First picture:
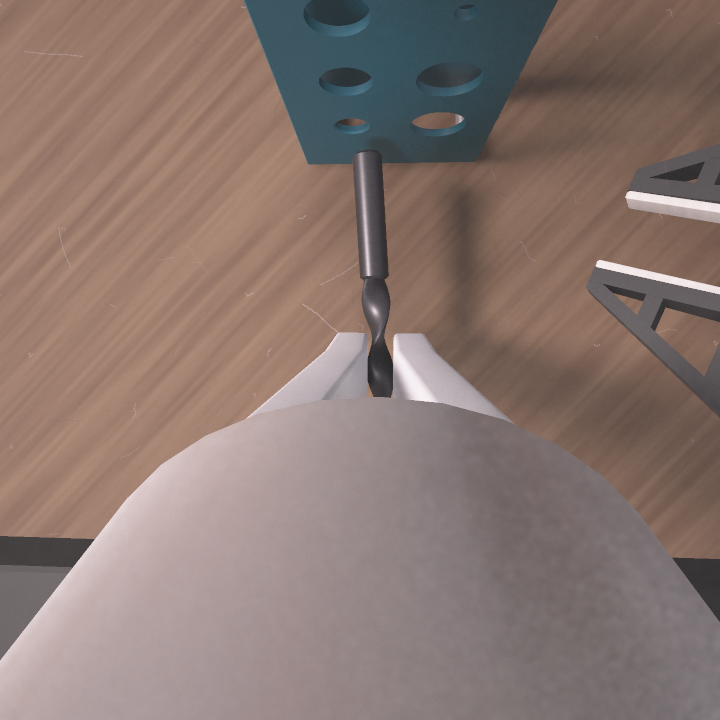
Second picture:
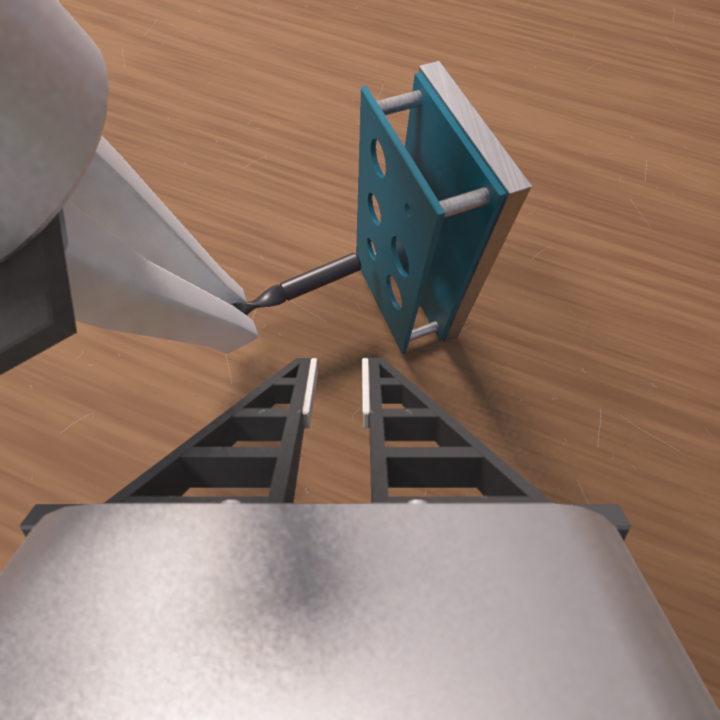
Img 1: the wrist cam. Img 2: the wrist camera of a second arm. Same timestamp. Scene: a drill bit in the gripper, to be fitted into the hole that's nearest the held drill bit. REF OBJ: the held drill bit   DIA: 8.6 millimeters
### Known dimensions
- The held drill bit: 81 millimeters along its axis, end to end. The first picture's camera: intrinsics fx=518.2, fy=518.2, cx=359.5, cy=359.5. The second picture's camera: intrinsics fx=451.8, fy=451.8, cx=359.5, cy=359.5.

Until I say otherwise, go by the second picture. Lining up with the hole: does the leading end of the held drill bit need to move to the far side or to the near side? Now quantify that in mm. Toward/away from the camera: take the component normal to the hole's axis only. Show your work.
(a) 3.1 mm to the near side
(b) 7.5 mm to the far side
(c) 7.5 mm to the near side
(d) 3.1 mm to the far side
The second picture: leading end at [358, 260], hole at [371, 248]
The first picture: leading end at [366, 153], hole at [351, 126]
Let g be the gap along the axis, d the offset away from the second picture's camera, and s the offset downward in the second picture
s ≈ 3.3 mm
In the second picture it looks 7.0 mm out along the axis: 0.96 g + 0.28 d = 7.0
In the first picture it looks 4.4 mm across the axis (right is positive): -0.52 d + 0.85 s = 4.4
Solving: g = 8.2 mm, d = -3.1 mm
Final answer: d
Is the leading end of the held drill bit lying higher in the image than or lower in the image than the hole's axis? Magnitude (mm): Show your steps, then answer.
Leading end at [358, 260], hole at [371, 248]
Gap along the axis ≈ 8.1 mm
Pushed straight in, it lands at [375, 255]
Its miss has a component of 7.5 px toward the bottom of the picture
Scale that way ≈ 2.27 px/mm
Offset = 7.5 / 2.27 = 3.3 mm
Final answer: 3.3 mm lower
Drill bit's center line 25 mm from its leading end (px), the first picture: [372, 240]
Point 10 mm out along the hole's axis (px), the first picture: [351, 161]
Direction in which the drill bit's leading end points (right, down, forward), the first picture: [-0.06, -1.00, -0.07]
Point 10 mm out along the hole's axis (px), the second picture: [350, 255]
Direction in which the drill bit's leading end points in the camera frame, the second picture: [0.90, -0.41, 0.15]
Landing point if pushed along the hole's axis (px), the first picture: [366, 125]
